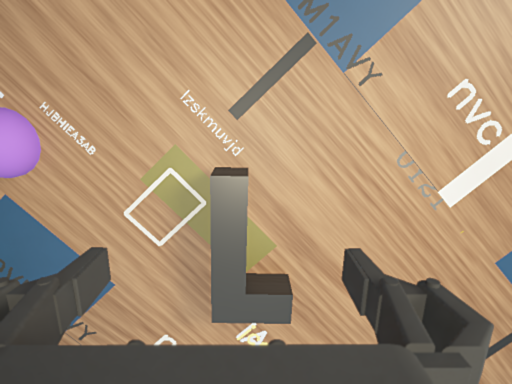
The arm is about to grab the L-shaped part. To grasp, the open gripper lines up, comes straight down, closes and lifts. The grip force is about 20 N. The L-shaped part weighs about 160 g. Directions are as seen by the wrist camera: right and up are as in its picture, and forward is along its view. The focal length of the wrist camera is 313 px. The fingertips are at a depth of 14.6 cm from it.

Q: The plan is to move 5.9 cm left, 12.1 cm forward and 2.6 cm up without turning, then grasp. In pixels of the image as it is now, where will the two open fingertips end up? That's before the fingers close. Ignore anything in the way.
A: (106, 199) and (234, 200)

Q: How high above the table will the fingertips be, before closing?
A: 1.1 cm

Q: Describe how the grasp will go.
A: A finger hits the L-shaped part on the way in.

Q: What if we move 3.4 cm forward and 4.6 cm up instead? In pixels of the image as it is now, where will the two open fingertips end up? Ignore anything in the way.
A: (137, 169) and (326, 171)

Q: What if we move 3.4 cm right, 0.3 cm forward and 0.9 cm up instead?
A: (184, 242) and (412, 243)
